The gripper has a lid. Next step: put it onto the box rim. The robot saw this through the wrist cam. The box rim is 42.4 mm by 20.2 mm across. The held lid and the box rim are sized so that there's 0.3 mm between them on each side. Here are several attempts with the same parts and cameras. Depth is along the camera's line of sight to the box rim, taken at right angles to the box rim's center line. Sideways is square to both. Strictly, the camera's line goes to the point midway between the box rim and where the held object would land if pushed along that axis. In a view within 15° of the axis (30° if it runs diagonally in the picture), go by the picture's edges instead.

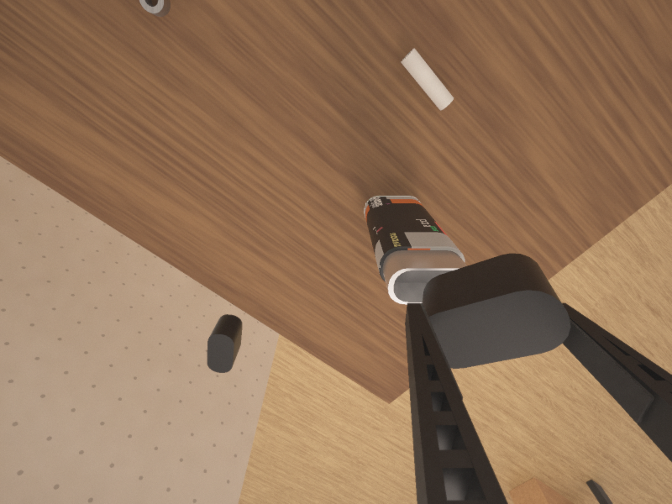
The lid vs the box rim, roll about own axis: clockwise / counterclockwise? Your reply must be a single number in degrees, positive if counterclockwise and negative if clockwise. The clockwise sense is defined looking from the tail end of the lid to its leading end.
29
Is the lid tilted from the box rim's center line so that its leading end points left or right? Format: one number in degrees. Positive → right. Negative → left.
13
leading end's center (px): (479, 289)

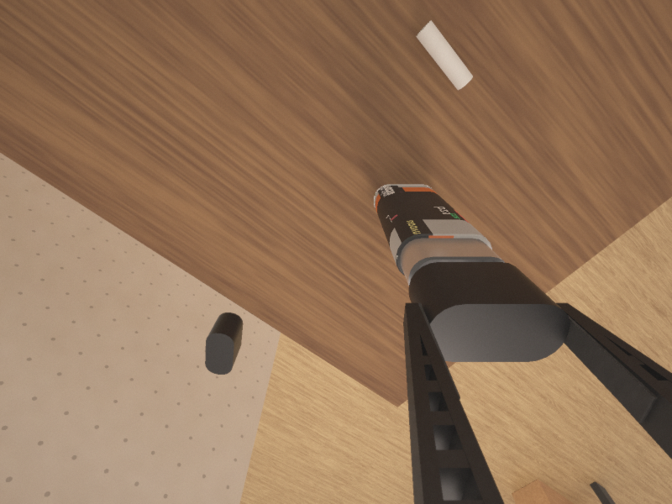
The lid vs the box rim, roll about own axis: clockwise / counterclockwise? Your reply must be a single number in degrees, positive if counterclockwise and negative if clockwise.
0
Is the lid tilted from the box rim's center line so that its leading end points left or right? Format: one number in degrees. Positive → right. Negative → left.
0
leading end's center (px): (464, 287)

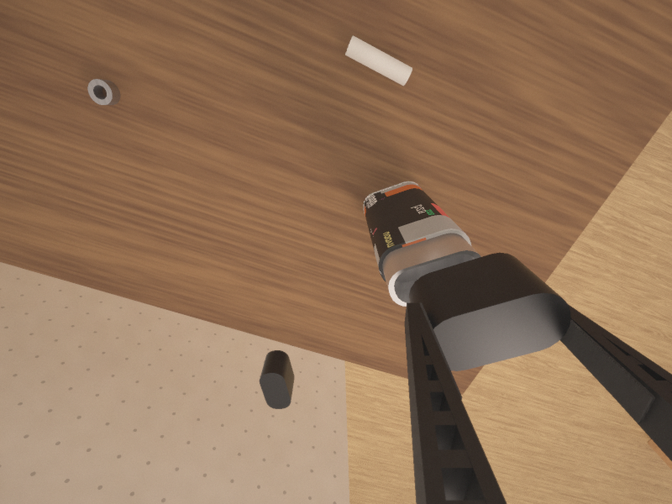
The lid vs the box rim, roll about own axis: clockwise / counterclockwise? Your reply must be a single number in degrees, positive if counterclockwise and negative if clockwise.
0
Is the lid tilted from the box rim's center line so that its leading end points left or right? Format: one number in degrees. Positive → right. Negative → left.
0
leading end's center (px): (464, 287)

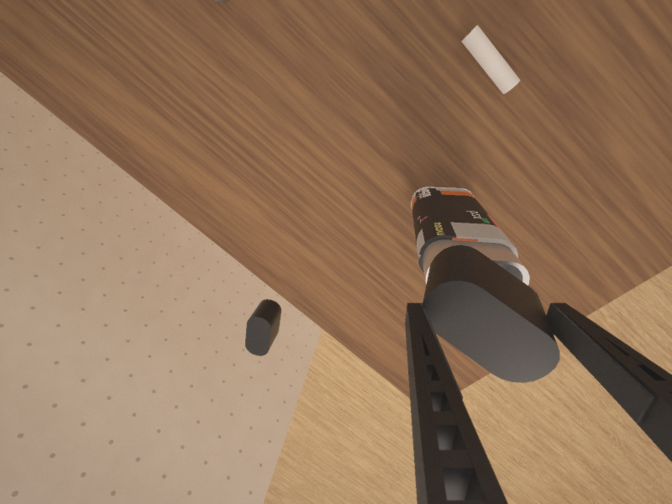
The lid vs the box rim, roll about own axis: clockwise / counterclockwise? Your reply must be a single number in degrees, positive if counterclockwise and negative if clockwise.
-31
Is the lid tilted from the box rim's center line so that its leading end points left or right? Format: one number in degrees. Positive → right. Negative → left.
9
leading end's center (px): (482, 288)

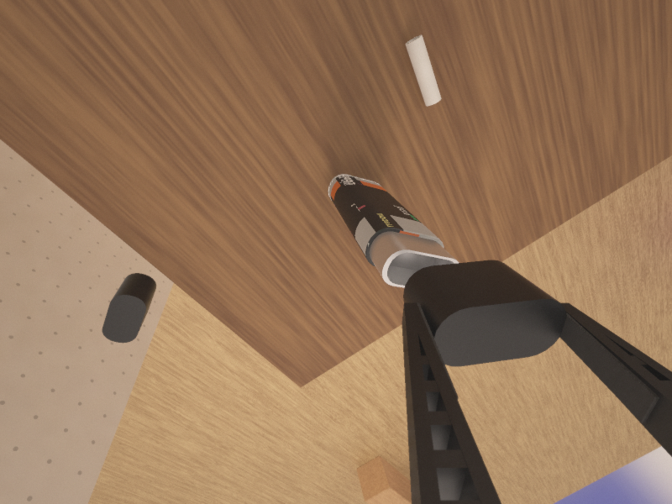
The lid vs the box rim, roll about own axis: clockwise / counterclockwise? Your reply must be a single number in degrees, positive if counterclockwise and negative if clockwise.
19
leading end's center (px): (457, 288)

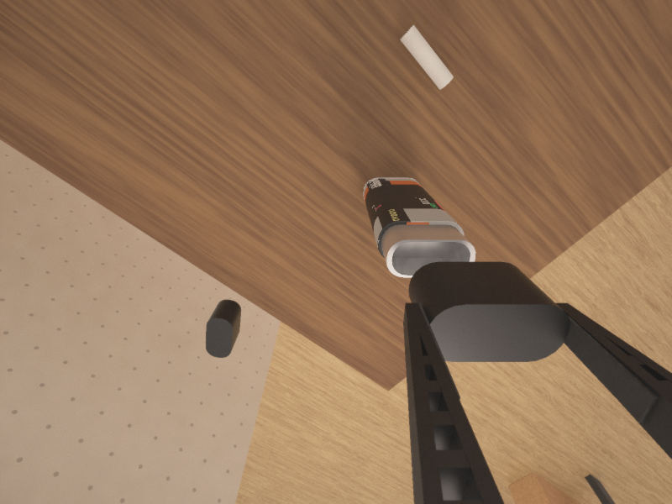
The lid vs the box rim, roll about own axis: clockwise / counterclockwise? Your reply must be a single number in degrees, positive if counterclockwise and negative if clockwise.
0
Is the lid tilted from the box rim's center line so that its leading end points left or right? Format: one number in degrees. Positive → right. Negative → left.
0
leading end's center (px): (464, 287)

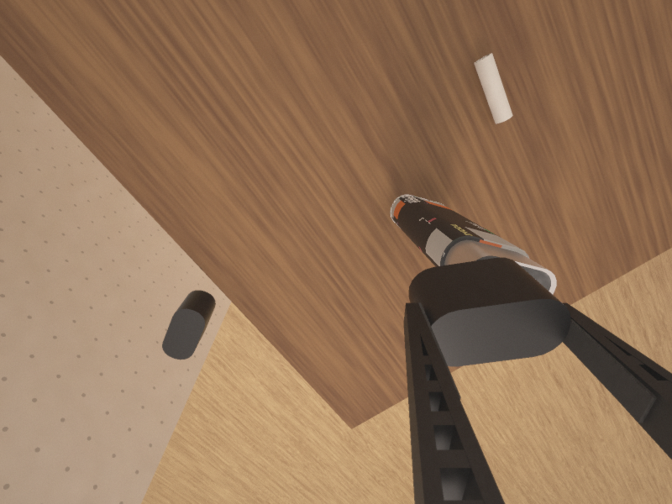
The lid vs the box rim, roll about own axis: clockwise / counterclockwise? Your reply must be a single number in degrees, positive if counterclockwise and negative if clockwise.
26
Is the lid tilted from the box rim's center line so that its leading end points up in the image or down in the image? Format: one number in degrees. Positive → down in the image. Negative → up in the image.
-6
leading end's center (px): (464, 287)

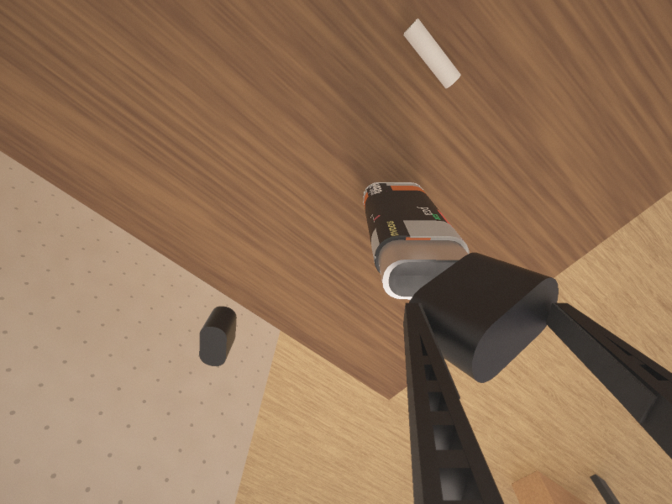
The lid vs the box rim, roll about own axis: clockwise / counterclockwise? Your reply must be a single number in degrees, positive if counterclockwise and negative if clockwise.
18
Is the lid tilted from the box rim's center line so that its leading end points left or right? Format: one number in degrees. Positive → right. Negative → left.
-31
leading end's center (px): (447, 294)
